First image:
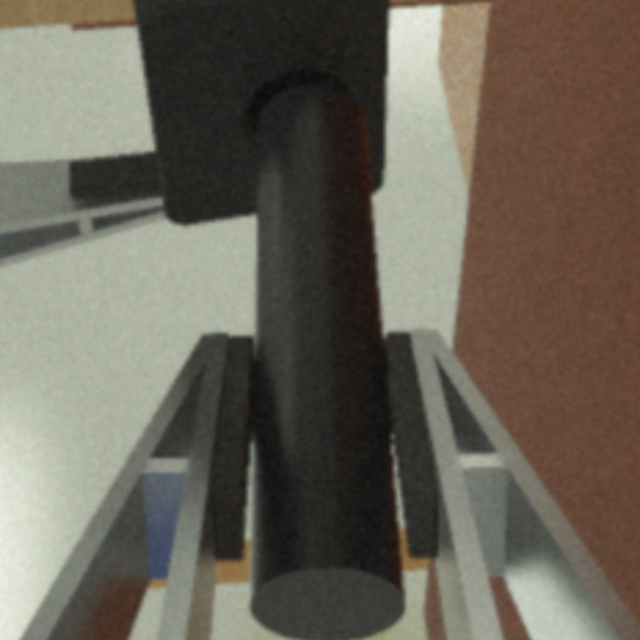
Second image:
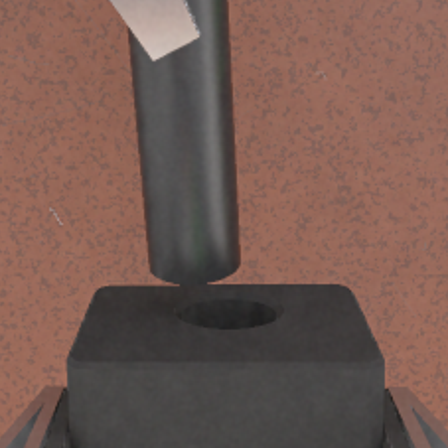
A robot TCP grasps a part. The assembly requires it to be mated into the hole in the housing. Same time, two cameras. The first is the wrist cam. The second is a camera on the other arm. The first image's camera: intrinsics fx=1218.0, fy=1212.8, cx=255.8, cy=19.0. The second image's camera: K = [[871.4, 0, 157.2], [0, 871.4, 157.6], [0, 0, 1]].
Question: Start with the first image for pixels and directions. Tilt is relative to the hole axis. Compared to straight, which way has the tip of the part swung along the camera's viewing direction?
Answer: Away from the camera

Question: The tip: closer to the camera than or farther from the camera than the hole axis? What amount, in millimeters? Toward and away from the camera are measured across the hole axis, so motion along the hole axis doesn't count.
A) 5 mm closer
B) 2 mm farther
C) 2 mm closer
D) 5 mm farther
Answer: A

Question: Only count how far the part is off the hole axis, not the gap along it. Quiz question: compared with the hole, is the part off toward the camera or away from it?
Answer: Toward it
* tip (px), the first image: (312, 125)
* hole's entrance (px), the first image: (302, 113)
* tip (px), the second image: (194, 262)
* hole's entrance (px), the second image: (228, 308)
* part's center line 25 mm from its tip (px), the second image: (183, 95)
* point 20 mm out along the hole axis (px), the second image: (226, 173)
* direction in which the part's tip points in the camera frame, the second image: [0.08, 0.94, 0.35]
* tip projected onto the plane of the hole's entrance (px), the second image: (195, 308)
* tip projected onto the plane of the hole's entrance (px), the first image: (301, 87)
